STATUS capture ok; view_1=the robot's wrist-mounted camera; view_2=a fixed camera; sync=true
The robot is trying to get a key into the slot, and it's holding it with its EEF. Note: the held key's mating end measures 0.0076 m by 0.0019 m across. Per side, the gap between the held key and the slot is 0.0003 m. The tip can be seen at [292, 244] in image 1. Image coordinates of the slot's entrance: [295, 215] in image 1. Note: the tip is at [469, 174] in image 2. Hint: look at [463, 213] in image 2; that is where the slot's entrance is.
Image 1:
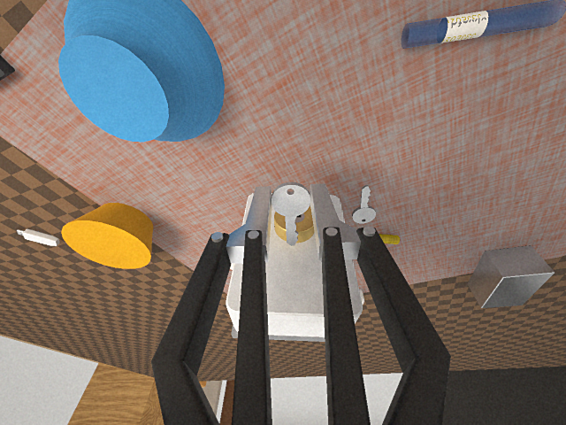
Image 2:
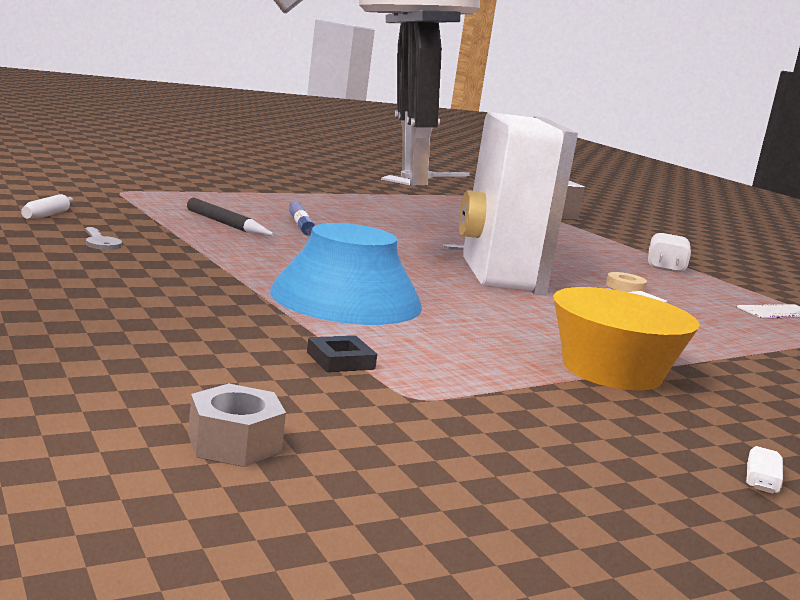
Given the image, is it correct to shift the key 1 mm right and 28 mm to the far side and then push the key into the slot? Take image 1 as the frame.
No. Tilt the key's tail end 4 deg right and 6 deg to the near side, pivoting on its tip. Then make that move, and push it straight in.
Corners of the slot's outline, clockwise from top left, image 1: [290, 214], [300, 214], [301, 217], [290, 216]
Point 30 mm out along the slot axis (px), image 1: [297, 183]
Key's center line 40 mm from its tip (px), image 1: [290, 193]
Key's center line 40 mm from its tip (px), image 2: [411, 174]
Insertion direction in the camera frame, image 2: [0.99, 0.10, 0.14]
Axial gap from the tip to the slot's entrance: 1 mm
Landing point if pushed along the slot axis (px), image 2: [470, 174]
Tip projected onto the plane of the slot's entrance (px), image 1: [292, 245]
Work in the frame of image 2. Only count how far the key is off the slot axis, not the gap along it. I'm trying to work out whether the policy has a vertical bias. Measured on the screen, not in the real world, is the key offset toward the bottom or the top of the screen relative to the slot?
Top
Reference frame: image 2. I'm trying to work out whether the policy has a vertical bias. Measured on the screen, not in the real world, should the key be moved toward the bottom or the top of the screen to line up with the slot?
Bottom
